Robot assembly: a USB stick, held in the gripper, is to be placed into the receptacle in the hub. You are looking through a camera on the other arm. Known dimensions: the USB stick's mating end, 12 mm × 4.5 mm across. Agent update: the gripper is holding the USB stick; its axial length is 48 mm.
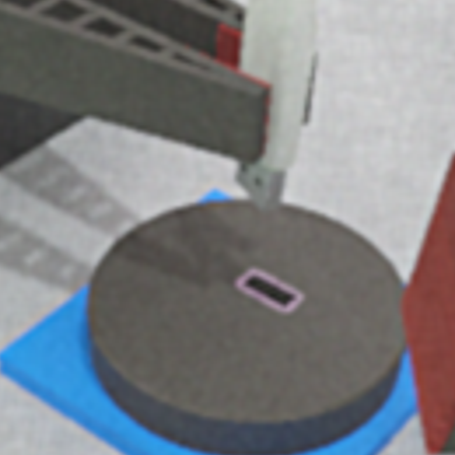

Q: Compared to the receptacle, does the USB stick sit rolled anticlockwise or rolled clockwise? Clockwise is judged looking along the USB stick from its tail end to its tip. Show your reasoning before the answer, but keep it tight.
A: Across its tip, its midline runs from [248, 197] to [266, 191]
Matched to the receptacle, that would run from [251, 199] to [263, 189]
So it's rolled about 21° clockwise
=> clockwise
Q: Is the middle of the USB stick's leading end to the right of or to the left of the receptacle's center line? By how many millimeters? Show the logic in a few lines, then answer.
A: Tip at [257, 194], receptacle at [269, 290]
Gap along the axis ≈ 25.5 mm
Pushed straight in, it lands at [249, 283]
Its miss has a component of 20.6 px to the left
Scale that way ≈ 4.33 px/mm
Offset = 20.6 / 4.33 = 4.8 mm
=> 4.8 mm left
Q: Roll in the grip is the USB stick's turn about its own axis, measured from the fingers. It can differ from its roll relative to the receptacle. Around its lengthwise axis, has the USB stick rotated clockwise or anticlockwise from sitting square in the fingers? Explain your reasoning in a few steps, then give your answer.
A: Across its tip, its midline runs from [248, 197] to [266, 191]
Square in the fingers, that would run from [251, 199] to [263, 189]
So it's rolled about 21° clockwise
=> clockwise
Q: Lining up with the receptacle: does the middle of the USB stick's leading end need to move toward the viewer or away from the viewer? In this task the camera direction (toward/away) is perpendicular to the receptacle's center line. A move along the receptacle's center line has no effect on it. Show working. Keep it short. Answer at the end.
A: Tip at [257, 194], receptacle at [269, 290]
Gap along the axis ≈ 25.5 mm
Pushed straight in, it lands at [249, 283]
Its miss has a component of 5.3 px away from the viewer
Scale that way ≈ 2.9 px/mm
Offset = 5.3 / 2.9 = 1.8 mm
=> toward
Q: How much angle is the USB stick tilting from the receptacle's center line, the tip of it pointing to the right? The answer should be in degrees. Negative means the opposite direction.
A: -2
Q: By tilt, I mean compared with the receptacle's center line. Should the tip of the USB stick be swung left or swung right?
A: It should be swung right.
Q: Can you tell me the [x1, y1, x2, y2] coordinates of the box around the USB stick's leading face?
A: [233, 175, 281, 213]
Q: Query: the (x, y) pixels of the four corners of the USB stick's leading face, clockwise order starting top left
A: [233, 181], [251, 175], [281, 207], [263, 213]
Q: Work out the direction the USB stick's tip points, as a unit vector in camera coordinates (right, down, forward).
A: [-0.06, 0.65, 0.76]
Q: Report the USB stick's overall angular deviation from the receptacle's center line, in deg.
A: 2
